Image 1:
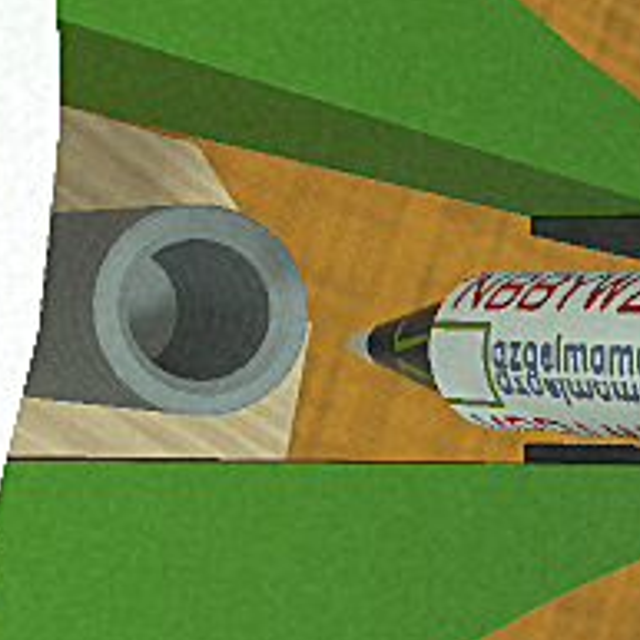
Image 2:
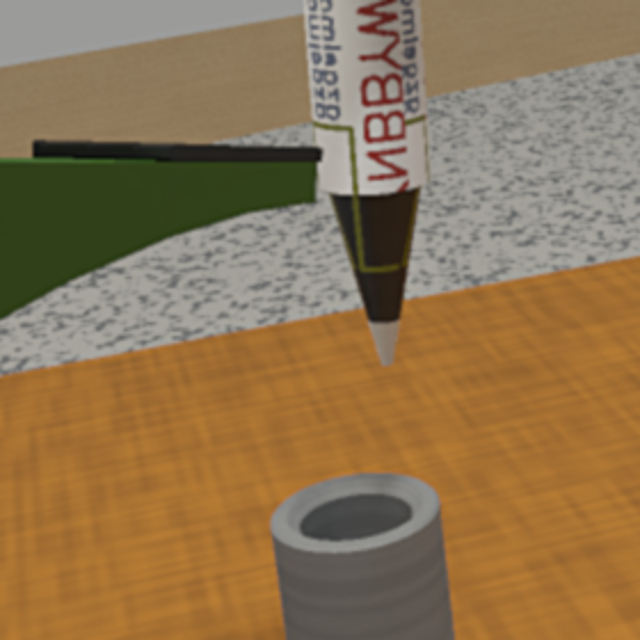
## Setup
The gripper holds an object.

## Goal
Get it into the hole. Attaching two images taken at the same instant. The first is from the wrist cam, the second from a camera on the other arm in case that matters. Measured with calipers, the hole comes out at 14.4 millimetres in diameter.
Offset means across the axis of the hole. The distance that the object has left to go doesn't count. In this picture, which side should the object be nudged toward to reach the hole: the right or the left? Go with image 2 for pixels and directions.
It should be nudged toward the left.
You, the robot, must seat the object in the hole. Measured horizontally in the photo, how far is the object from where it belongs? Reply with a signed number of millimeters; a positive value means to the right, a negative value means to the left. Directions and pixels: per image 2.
+6 mm
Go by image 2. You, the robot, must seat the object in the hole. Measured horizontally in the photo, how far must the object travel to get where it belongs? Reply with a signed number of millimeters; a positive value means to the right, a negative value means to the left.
-6 mm
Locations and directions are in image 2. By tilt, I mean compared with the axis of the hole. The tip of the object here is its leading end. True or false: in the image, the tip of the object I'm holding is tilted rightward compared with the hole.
False
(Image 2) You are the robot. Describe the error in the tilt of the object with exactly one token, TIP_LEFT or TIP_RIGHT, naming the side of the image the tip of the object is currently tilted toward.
TIP_LEFT
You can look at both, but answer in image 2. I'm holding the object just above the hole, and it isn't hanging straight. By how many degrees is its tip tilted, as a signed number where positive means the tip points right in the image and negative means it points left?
-3°
